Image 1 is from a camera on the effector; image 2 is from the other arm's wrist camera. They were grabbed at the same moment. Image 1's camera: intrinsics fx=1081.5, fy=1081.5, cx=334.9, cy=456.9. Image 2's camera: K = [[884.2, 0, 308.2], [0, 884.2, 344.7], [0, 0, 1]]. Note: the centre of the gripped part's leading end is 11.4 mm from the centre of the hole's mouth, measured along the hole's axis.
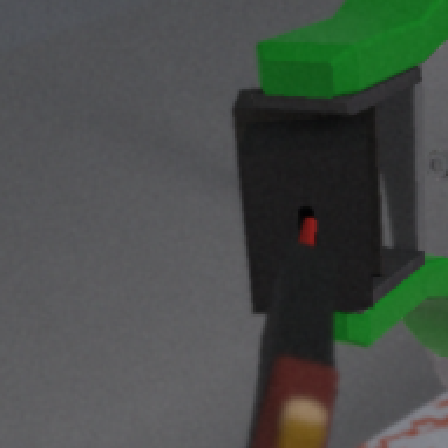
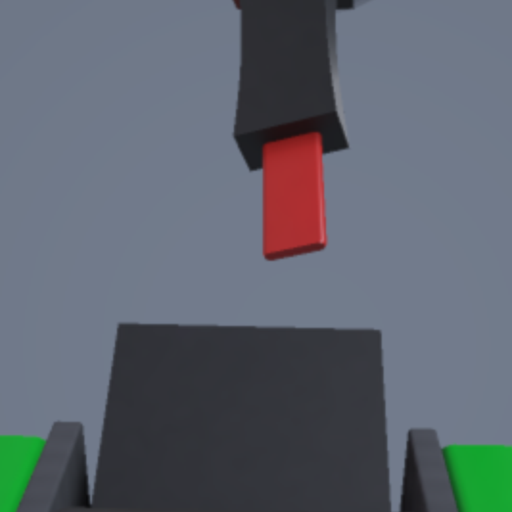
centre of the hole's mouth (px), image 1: [307, 234]
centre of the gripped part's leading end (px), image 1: [304, 243]
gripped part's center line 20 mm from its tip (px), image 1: [295, 339]
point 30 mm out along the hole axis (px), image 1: [294, 360]
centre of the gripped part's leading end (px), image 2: [294, 251]
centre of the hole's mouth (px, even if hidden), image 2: [251, 379]
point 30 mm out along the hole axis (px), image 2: [263, 91]
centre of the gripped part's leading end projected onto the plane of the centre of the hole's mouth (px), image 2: [293, 377]
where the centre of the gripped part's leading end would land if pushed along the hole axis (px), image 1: [308, 205]
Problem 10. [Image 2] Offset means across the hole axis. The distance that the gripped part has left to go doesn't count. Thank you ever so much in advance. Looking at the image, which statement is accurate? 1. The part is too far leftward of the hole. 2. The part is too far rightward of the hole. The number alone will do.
2
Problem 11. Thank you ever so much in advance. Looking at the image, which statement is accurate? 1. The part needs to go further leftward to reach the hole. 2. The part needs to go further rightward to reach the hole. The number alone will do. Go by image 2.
1
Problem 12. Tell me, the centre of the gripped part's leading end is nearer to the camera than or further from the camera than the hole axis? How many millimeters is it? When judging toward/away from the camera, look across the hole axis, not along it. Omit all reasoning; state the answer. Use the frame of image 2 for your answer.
0.3 mm nearer
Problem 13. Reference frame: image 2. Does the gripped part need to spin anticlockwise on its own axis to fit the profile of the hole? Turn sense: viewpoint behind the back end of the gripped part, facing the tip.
yes
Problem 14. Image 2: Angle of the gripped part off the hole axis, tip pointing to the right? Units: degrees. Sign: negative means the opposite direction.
2
